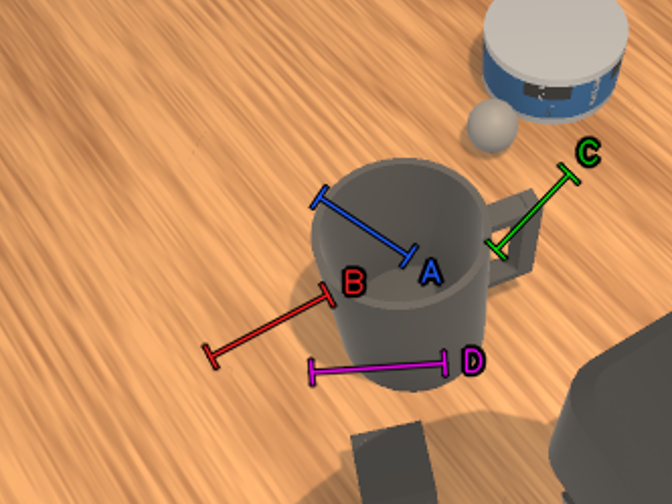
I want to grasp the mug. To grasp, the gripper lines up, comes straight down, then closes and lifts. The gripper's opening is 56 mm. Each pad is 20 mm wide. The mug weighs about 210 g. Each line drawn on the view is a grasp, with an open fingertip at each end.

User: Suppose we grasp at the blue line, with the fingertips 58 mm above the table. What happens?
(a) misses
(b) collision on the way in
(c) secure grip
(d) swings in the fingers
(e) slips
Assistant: c
